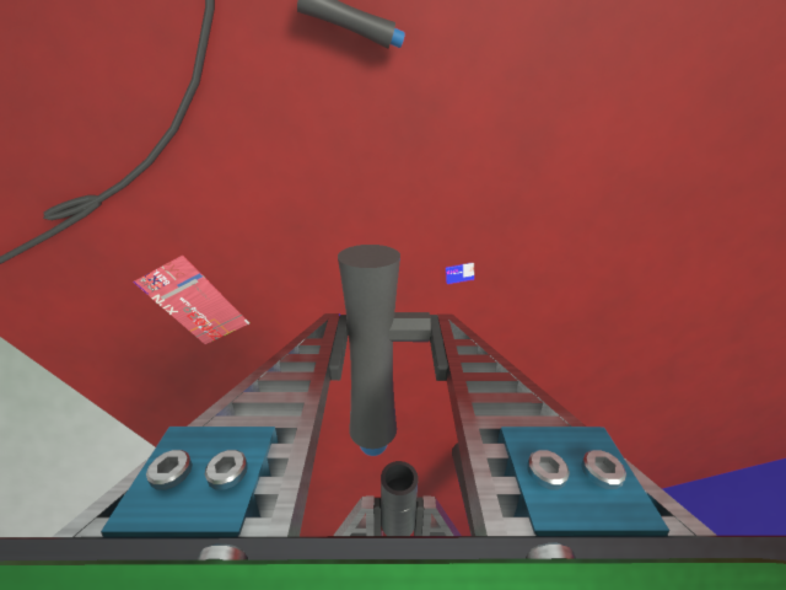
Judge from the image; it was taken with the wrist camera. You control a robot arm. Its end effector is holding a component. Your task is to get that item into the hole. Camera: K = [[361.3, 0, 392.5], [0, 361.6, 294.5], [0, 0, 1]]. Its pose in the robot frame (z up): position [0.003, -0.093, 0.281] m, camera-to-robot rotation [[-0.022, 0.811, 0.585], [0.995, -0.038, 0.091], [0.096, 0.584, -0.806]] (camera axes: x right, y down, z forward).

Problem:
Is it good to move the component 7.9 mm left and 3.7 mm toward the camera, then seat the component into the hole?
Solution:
No. That move goes the wrong way. Shift the component 7.9 mm right and 3.7 mm toward the camera. Then push it straight in.
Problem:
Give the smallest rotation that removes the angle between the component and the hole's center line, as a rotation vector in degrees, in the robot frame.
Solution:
[0, 0, 0]
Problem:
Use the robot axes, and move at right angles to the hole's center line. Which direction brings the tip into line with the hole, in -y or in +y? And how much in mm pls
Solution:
+y, 7.6 mm
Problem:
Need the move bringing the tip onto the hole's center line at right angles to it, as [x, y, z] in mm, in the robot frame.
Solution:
[-0.6, 7.6, 4.3]
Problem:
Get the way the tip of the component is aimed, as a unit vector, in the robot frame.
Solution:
[0.99, 0.00, 0.13]
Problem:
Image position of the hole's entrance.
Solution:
(399, 477)
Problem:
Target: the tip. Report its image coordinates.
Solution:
(373, 445)
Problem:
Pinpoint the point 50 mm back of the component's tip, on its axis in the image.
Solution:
(370, 301)
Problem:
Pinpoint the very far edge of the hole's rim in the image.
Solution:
(398, 464)
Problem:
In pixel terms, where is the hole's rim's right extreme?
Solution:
(413, 477)
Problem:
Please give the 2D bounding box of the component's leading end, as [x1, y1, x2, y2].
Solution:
[361, 435, 386, 455]
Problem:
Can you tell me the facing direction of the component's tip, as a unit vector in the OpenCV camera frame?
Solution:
[-0.01, 0.88, 0.47]
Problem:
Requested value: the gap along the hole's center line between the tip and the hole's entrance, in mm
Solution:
10.1 mm
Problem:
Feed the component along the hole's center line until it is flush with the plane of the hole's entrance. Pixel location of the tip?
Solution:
(374, 466)
